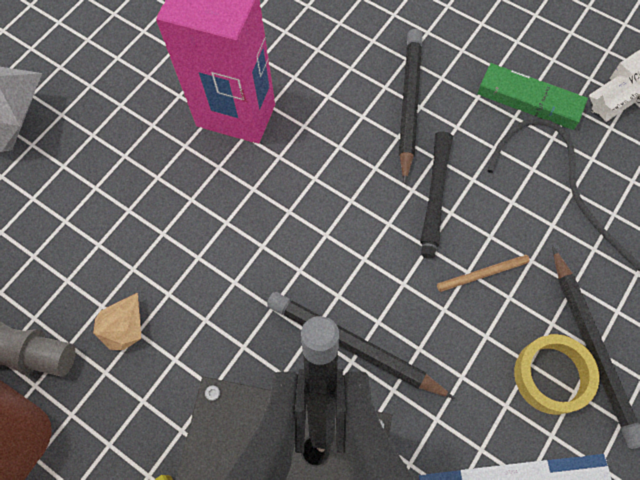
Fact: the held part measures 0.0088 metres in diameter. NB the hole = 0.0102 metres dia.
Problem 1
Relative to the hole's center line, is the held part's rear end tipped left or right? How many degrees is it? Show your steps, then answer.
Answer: Leading end at [321, 450]
50 mm back along its center line: [321, 404]
If it were straight, that would be at [335, 445]
The difference has a component of 14.3 px left
At about 3.38 px/mm, that's 14.3 / 3.38 = 4.2 mm
Its rear end leans asin(4.2 / 50) = 5° that way, so its leading end points right
=> Left, 5°
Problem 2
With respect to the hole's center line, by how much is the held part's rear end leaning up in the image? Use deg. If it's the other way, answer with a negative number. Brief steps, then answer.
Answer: Leading end at [321, 450]
50 mm back along its center line: [321, 404]
If it were straight, that would be at [335, 445]
The difference has a component of 41.2 px up in the image
At about 3.53 px/mm, that's 41.2 / 3.53 = 11.7 mm
Its rear end leans asin(11.7 / 50) = 14° that way, so its leading end points down in the image
=> +14
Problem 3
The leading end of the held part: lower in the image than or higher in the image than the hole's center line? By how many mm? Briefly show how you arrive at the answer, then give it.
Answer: Leading end at [321, 450], hole at [316, 450]
Gap along the axis ≈ 0.3 mm
Pushed straight in, it lands at [321, 450]
Its miss has a component of 0.3 px down in the image
Scale that way ≈ 2.88 px/mm
Offset = 0.3 / 2.88 = 0.1 mm
=> Lower, 0.1 mm
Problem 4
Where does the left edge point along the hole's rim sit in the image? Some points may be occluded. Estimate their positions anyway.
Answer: [302, 450]
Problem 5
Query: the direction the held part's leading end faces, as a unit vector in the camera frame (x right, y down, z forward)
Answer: [0.00, 0.56, 0.83]
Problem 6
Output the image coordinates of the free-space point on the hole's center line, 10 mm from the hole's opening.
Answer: [318, 449]
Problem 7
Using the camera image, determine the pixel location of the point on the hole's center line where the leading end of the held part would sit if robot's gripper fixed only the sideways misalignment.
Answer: [316, 450]
